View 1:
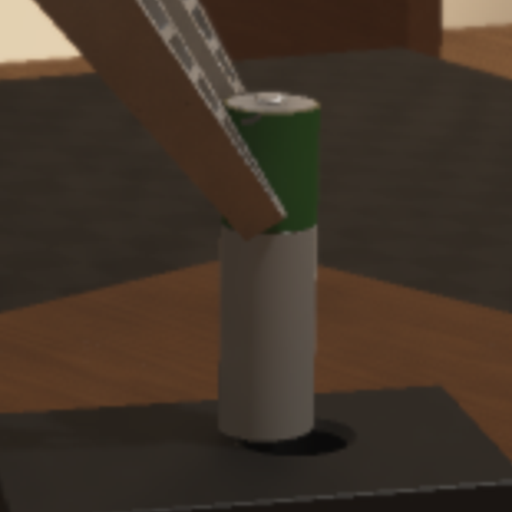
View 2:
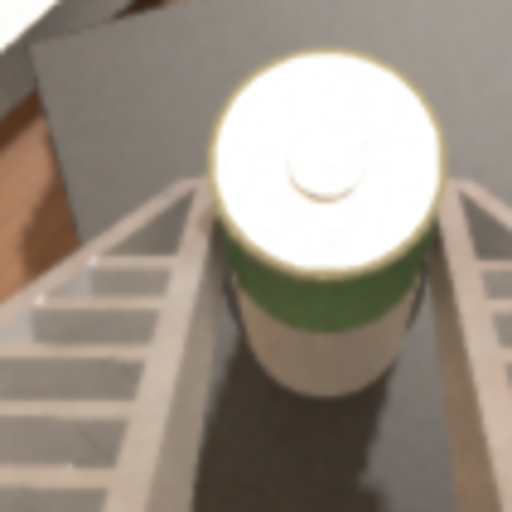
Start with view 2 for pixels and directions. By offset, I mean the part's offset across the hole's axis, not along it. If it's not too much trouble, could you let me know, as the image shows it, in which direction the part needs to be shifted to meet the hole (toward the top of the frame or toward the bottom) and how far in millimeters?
Toward the top of the frame, 6 mm
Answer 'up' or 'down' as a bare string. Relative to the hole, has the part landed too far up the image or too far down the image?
down
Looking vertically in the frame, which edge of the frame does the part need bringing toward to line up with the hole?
The top edge
